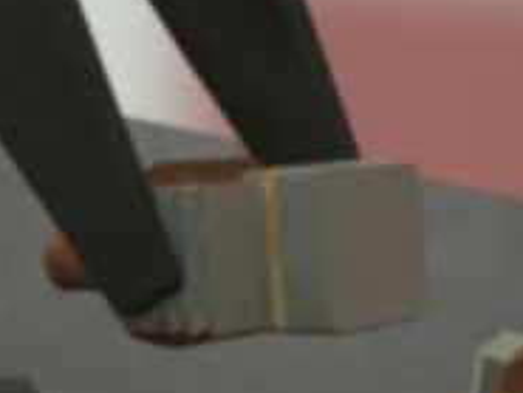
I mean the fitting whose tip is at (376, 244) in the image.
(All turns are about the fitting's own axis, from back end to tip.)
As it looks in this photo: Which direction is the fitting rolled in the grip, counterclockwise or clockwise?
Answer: clockwise
